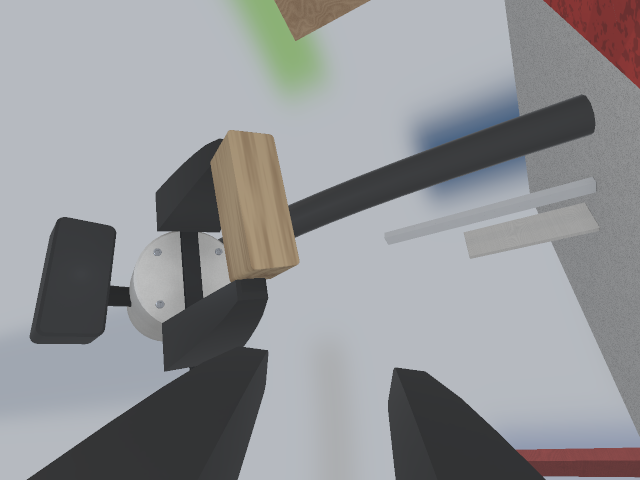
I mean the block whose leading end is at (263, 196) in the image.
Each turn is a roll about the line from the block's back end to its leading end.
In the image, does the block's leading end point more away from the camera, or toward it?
Toward
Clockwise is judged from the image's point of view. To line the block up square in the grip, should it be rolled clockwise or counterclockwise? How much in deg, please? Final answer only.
4 degrees clockwise
